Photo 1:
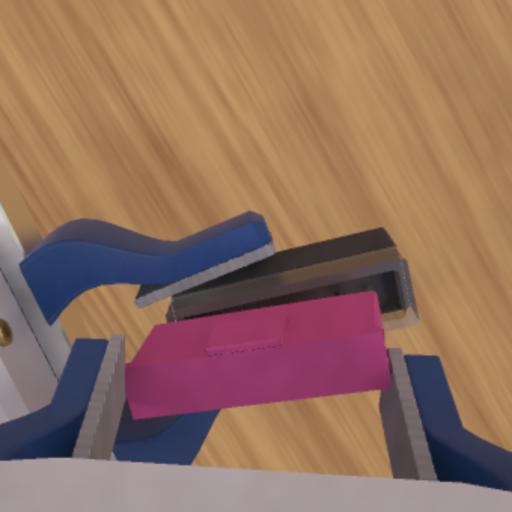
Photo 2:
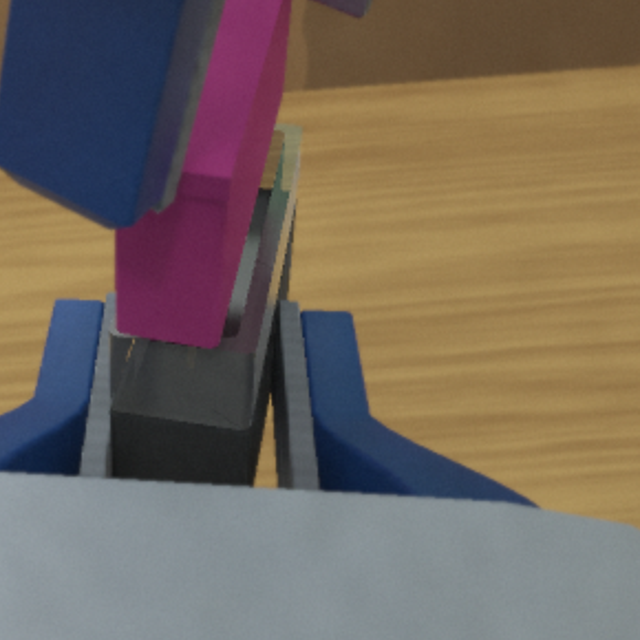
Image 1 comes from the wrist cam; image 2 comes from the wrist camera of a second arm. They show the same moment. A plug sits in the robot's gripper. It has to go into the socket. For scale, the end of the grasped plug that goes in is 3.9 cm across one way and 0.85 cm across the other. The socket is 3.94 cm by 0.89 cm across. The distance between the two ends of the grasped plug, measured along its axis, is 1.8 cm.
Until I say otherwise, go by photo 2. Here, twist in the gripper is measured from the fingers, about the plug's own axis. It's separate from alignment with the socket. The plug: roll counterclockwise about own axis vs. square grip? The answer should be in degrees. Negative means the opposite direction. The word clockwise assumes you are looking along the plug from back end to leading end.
15
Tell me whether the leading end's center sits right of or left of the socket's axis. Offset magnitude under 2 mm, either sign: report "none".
none
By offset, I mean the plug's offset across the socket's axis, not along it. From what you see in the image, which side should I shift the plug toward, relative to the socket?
The right
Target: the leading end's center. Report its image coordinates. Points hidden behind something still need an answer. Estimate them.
(209, 197)
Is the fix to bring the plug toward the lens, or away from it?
Away from the lens, 4 mm.
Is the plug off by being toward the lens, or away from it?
Toward the lens, 4 mm.
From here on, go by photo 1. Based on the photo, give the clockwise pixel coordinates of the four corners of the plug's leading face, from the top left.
(152, 324), (376, 289), (385, 336), (164, 367)
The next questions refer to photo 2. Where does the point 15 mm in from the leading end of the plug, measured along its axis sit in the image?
(216, 57)
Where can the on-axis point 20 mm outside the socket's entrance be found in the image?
(229, 21)
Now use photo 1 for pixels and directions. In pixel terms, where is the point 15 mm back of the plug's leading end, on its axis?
(253, 369)
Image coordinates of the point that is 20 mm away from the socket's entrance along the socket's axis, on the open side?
(295, 362)
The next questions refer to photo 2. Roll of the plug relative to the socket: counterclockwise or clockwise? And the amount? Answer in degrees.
Clockwise, 1 degree
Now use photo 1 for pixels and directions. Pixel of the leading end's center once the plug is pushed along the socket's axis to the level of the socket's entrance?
(264, 321)
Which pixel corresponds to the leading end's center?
(265, 330)
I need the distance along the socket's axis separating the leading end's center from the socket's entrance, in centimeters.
0.4 cm
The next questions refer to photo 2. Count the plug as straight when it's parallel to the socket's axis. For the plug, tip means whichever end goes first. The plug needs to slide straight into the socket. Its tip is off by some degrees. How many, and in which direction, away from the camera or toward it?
8 degrees, away from the camera.
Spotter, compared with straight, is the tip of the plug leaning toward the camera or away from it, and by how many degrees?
Away from the camera, 8°
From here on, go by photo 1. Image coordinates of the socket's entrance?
(290, 318)
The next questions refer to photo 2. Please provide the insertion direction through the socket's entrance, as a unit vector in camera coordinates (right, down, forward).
[0.02, 0.86, 0.52]
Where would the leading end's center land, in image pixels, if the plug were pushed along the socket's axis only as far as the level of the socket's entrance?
(208, 238)
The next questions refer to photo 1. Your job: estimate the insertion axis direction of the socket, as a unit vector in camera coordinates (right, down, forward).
[0.09, -0.28, 0.96]
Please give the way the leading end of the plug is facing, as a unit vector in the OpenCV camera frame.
[0.22, -0.33, 0.92]
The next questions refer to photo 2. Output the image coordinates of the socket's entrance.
(219, 214)
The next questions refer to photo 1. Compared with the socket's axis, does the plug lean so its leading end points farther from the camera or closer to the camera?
Closer
